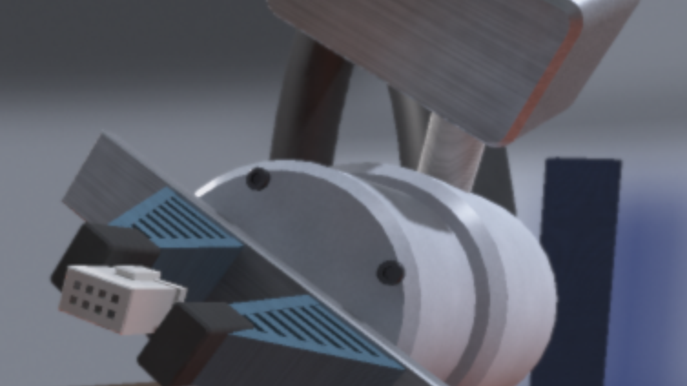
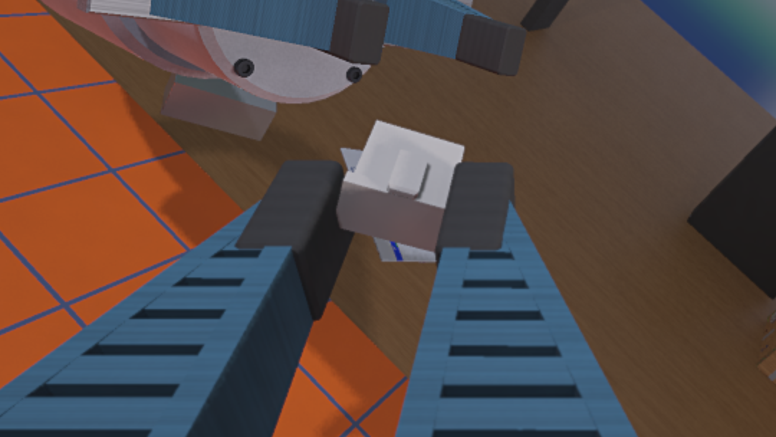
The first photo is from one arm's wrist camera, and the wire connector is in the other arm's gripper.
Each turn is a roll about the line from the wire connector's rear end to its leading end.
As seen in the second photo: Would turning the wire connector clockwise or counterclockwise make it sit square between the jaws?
counterclockwise
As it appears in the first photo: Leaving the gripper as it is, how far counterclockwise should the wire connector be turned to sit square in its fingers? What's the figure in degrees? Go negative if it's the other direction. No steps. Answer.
-20
